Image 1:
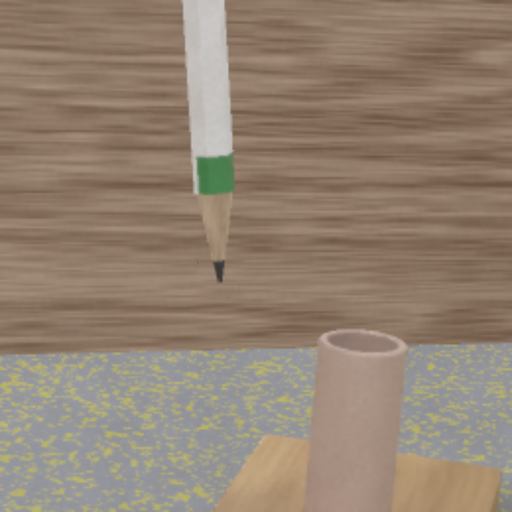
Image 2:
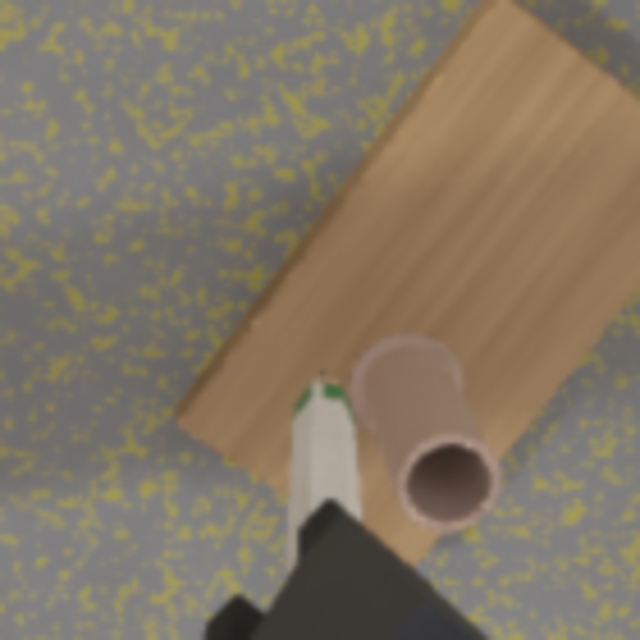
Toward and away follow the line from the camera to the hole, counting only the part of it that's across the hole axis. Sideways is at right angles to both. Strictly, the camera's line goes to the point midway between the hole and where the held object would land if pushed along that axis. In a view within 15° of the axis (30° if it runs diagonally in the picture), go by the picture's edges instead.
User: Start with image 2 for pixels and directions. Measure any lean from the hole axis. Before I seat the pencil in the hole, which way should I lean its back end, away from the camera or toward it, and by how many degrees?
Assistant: Away from the camera, by 7 degrees.
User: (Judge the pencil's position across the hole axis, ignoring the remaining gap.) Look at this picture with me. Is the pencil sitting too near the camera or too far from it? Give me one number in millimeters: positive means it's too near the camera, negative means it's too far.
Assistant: +27 mm
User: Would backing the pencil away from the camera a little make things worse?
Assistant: No
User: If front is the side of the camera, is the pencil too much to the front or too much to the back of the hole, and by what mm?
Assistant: Too much to the front, 27 mm.
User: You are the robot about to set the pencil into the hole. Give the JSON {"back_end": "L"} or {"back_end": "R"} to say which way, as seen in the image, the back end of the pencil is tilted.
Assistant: {"back_end": "L"}
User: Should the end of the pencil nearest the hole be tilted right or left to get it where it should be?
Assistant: left
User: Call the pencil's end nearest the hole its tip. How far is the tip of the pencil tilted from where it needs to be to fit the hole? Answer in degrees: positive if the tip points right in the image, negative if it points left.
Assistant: +4°
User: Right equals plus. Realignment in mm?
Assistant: 12 mm
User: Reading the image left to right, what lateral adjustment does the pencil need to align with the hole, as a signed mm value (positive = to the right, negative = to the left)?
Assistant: +12 mm
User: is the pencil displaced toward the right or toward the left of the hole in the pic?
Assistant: toward the left
